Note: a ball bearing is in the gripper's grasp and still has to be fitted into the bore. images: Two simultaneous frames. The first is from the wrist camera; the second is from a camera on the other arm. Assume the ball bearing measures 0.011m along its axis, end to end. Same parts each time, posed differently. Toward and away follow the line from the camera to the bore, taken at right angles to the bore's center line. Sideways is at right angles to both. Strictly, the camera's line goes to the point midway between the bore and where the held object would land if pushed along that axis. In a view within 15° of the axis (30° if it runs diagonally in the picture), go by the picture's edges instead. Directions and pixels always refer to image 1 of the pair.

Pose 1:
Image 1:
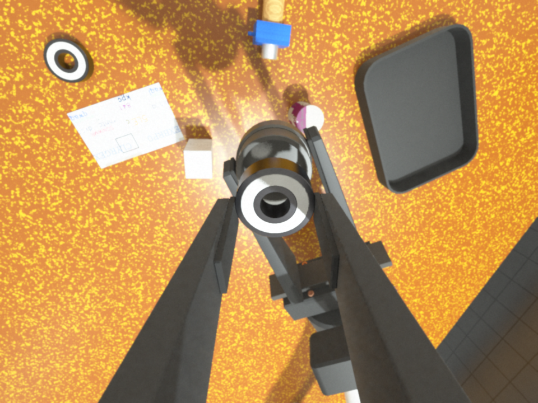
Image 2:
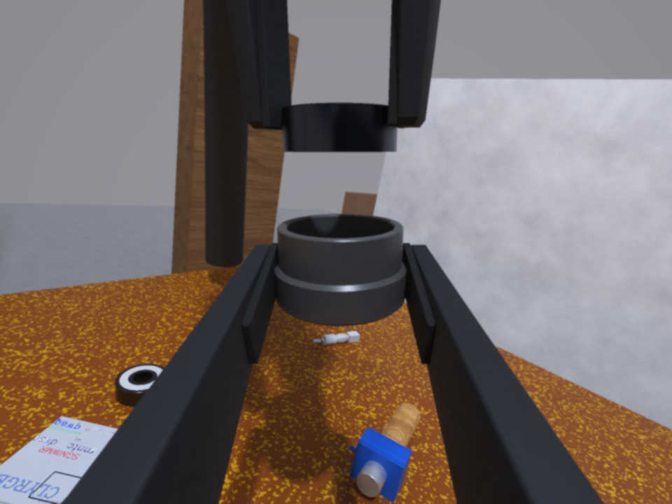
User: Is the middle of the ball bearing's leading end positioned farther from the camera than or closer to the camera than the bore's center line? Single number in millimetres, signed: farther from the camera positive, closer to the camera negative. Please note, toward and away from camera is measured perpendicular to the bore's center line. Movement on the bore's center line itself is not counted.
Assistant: 0

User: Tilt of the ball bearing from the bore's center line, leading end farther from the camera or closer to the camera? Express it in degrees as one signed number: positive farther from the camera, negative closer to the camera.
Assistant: 0
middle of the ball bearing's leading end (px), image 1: (274, 192)
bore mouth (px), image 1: (274, 172)

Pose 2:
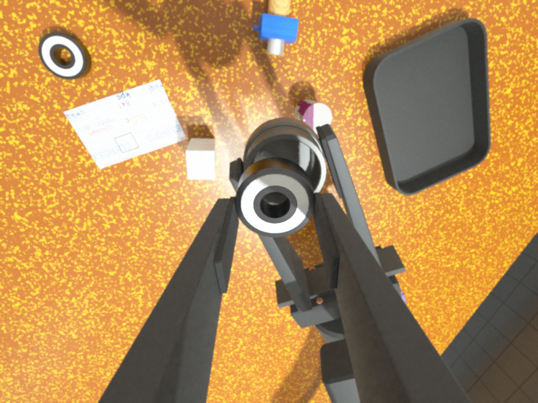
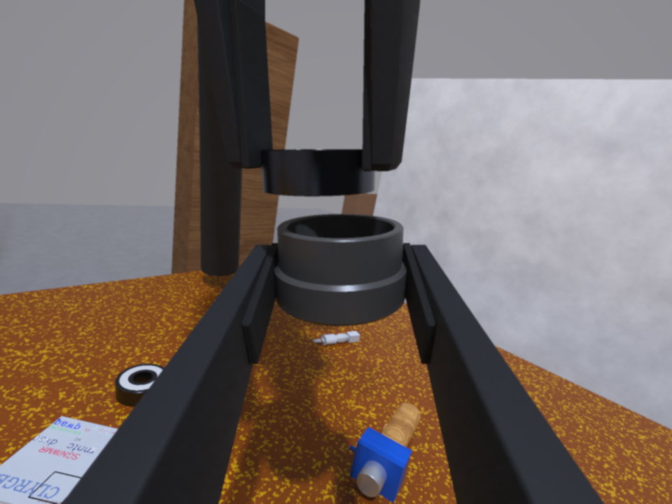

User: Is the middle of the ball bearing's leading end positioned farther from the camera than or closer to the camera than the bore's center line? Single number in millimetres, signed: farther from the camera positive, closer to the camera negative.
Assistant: 3

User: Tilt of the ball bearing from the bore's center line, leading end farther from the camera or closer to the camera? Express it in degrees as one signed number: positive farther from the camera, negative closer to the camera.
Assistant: 0
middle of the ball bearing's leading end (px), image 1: (274, 192)
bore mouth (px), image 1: (285, 174)

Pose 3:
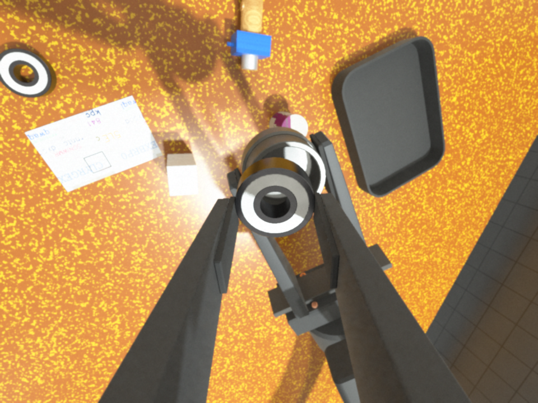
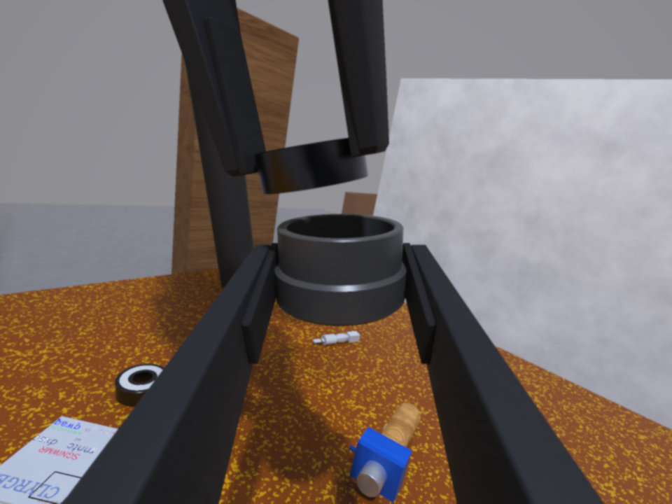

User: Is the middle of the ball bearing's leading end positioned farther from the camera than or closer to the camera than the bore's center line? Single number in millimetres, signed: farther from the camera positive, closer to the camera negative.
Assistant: -3
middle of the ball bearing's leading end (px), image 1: (274, 192)
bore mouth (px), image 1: (287, 180)

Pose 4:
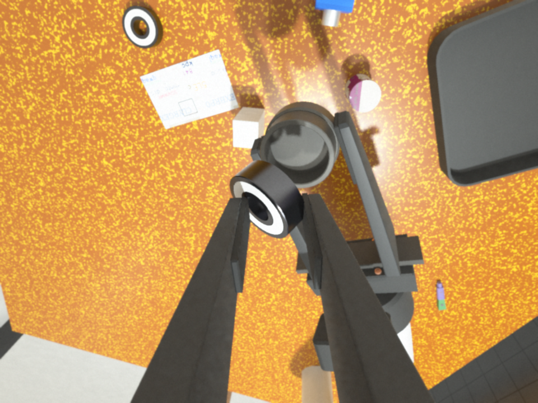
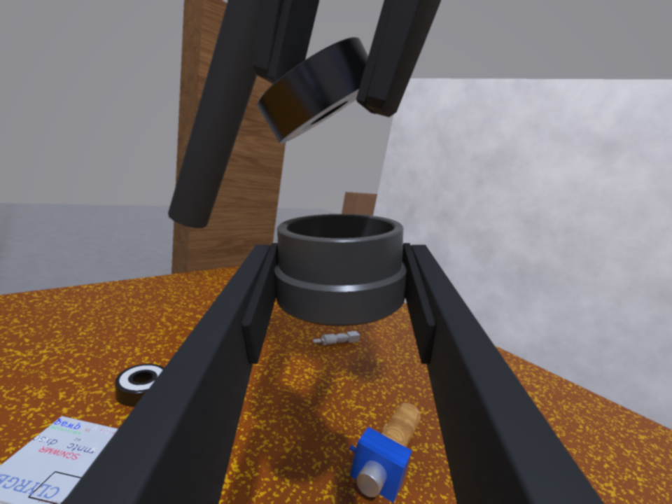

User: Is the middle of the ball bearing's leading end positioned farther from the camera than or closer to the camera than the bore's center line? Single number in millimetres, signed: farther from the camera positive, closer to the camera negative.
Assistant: 2

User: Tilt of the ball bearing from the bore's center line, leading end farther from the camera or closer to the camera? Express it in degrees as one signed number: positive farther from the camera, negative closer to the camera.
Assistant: -22
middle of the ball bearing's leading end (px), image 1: (275, 192)
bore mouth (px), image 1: (296, 156)
